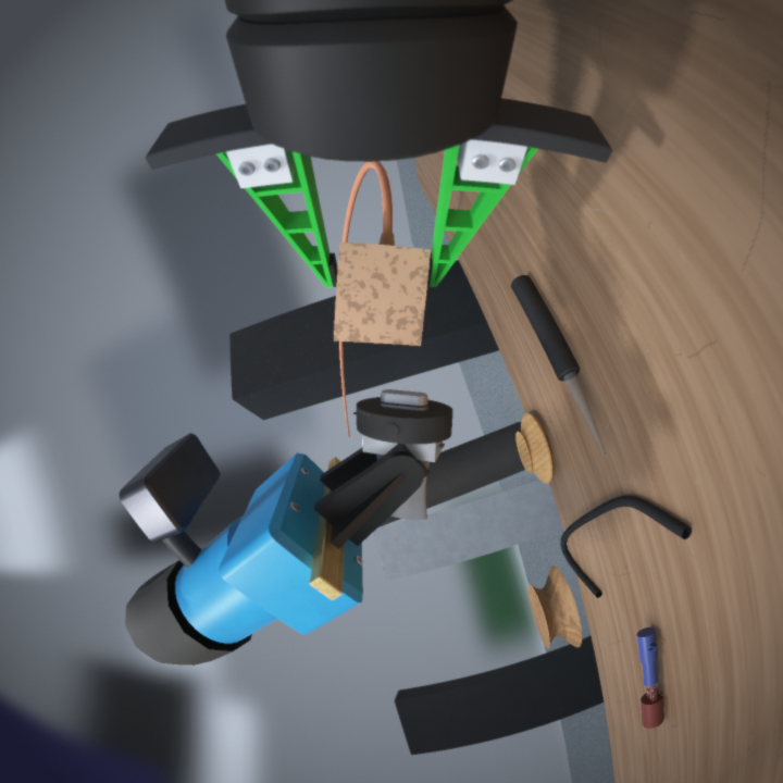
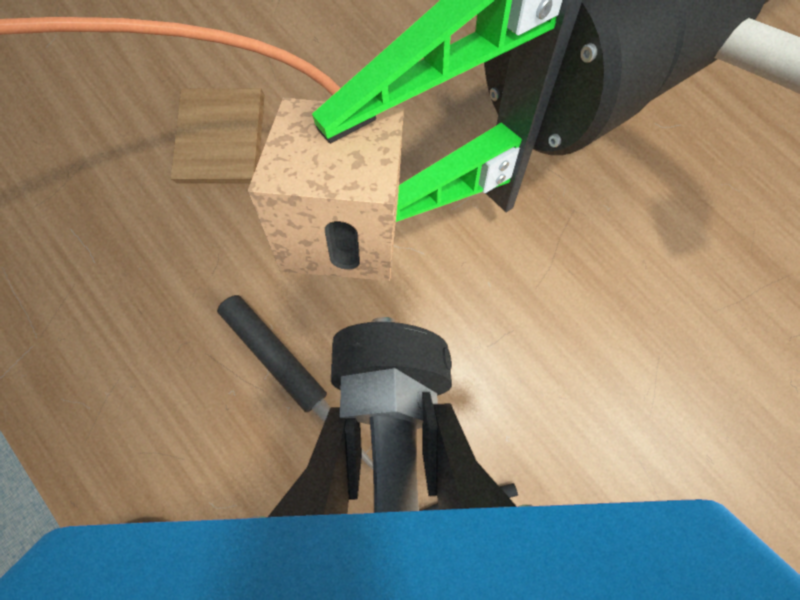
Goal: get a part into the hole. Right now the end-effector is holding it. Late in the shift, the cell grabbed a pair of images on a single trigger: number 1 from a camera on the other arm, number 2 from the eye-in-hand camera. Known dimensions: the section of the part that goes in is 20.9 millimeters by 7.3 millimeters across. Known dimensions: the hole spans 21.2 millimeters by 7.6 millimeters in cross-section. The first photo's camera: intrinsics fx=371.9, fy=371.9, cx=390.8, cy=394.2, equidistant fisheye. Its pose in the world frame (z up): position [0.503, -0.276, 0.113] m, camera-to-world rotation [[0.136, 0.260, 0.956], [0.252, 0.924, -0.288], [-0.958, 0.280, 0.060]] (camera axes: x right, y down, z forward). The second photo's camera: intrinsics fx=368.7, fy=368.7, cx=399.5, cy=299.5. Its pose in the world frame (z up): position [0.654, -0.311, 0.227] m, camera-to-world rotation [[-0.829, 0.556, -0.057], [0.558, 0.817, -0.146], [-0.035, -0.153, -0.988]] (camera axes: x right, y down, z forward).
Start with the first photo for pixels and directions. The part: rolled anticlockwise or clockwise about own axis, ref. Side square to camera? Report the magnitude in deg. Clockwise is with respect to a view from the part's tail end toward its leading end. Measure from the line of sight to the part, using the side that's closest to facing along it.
17 deg anticlockwise
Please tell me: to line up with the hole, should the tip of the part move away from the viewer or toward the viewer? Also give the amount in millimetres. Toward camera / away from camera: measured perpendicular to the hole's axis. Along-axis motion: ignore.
15.2 mm away
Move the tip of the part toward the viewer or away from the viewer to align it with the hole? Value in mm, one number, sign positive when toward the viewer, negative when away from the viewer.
-15.2
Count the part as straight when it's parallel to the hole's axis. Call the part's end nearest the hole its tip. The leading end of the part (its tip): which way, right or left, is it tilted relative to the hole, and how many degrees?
Left, 4°
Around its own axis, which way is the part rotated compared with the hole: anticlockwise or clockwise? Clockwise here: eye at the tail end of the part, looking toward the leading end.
Anticlockwise
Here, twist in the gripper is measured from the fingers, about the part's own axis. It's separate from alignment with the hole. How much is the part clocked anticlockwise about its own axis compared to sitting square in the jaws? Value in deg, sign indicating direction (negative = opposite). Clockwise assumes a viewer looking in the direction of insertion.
24
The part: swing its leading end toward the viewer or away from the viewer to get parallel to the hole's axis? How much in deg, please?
5 deg toward
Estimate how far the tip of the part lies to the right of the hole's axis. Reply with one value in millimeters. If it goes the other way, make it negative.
13.1
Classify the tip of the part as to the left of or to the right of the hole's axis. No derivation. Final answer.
Right
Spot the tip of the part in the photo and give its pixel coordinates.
[404, 392]
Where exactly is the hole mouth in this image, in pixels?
[379, 336]
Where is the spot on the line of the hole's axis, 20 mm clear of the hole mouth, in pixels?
[375, 378]
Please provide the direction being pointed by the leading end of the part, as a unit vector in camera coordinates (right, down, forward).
[0.01, -0.97, -0.26]
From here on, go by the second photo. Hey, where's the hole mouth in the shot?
[343, 247]
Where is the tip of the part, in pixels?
[392, 329]
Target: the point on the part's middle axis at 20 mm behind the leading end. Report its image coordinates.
[394, 397]
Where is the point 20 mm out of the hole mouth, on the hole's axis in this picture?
[332, 305]
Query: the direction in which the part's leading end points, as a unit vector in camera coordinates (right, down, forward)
[-0.04, -0.90, 0.44]
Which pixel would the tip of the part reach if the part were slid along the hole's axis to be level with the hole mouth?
[397, 272]
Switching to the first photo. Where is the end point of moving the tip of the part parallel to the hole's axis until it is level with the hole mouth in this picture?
[408, 346]
